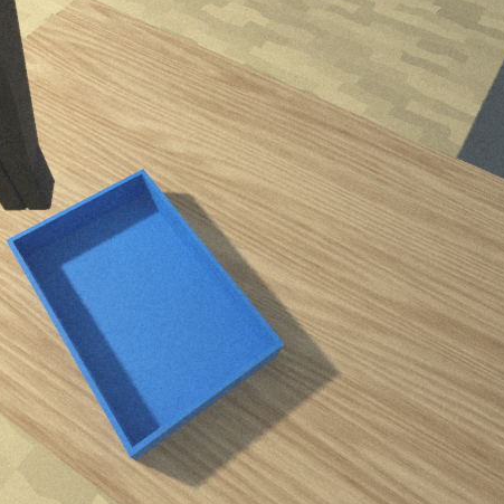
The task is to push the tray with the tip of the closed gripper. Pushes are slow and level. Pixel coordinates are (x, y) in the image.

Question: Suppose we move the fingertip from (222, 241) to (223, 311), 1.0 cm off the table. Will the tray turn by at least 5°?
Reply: Yes.
